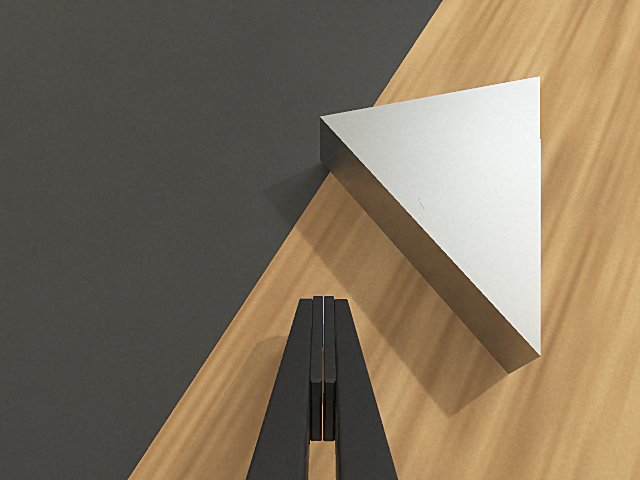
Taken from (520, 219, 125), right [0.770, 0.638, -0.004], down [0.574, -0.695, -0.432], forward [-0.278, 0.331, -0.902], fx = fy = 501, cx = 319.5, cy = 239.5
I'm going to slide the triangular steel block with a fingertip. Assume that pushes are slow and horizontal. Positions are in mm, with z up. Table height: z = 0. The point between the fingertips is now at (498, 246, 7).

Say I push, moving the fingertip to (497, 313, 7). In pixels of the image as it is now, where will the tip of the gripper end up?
(468, 145)

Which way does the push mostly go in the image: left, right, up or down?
up

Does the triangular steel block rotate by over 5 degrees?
Yes.

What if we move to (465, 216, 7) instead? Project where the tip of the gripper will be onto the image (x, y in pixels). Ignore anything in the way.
(138, 329)
